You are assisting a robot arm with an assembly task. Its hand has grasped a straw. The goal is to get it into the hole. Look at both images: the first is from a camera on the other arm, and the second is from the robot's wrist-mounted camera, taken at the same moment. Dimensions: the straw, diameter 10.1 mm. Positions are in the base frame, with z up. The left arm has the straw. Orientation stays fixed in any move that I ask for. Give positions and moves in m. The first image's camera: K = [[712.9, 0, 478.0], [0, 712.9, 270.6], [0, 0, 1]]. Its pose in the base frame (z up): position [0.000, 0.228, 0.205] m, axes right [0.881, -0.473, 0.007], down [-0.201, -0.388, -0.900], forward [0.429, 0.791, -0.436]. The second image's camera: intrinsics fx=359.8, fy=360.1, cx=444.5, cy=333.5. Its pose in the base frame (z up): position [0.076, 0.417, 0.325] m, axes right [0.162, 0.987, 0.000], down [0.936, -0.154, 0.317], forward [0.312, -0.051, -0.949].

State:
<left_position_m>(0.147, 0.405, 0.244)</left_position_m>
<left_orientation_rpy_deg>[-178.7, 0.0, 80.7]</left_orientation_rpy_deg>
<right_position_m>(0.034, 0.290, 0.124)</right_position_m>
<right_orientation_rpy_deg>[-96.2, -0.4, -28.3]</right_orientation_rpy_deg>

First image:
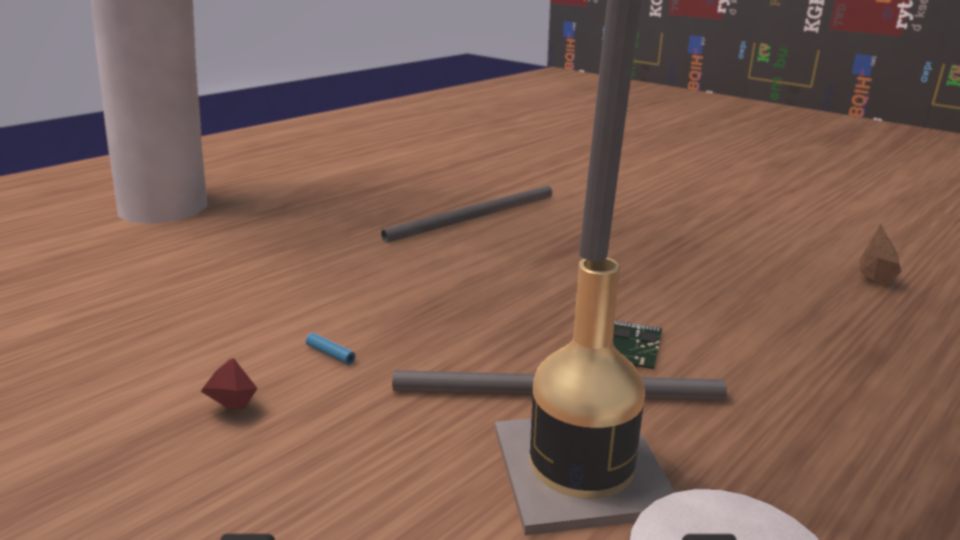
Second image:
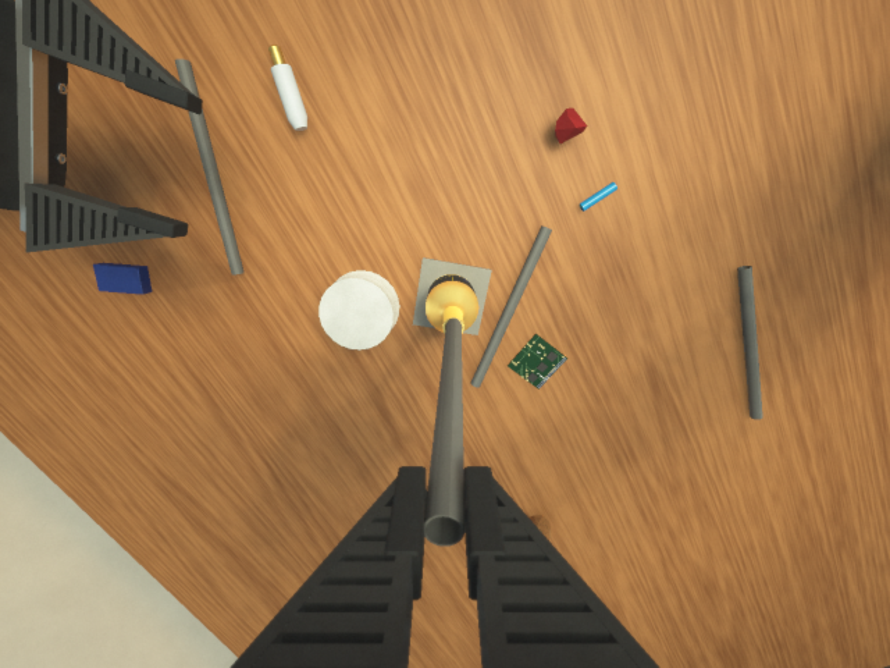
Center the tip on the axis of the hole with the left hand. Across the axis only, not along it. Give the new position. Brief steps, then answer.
Now at (0.147, 0.405, 0.244)
Move by (0.003, -0.001, 0.000)
x: 0.147 + 0.003 = 0.150
y: 0.405 - 0.001 = 0.404
z: 0.244 + 0.000 = 0.244
So: (0.150, 0.404, 0.244)

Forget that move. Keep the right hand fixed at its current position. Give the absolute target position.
(0.034, 0.290, 0.124)
